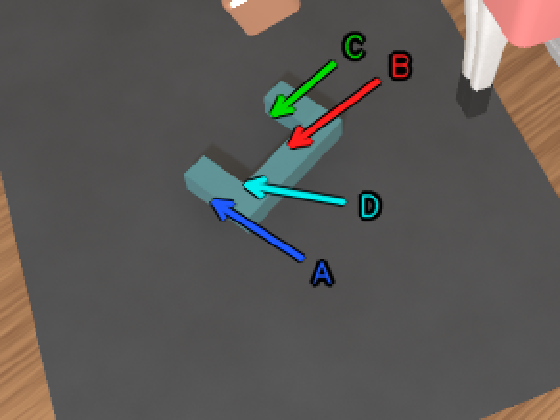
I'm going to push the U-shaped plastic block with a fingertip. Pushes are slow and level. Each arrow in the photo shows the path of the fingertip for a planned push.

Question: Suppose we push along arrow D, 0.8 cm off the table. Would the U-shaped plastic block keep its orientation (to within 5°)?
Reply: No.

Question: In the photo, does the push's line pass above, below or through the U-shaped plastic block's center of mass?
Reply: Below it

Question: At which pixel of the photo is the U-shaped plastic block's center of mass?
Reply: (272, 159)

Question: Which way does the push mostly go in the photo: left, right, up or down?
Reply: left
